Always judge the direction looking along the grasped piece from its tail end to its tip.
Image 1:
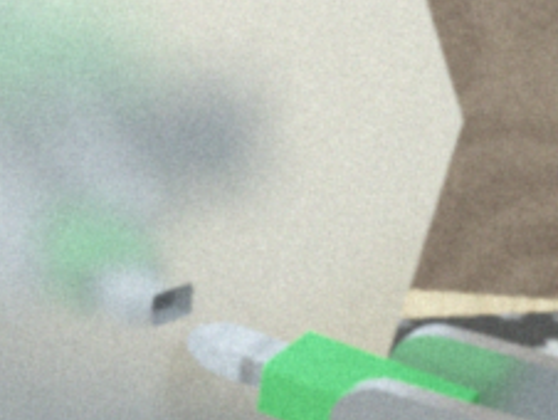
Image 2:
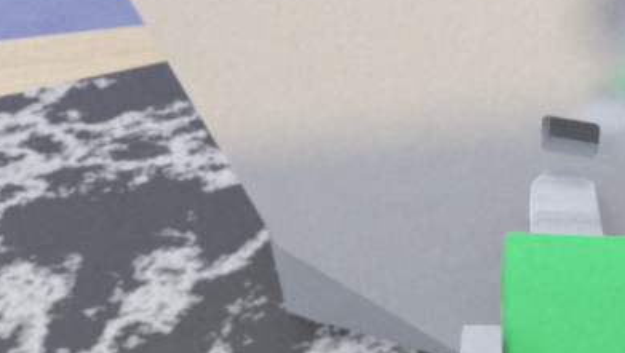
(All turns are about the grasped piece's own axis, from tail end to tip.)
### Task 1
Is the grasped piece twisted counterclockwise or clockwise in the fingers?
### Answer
clockwise
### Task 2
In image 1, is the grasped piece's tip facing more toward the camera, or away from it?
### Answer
away
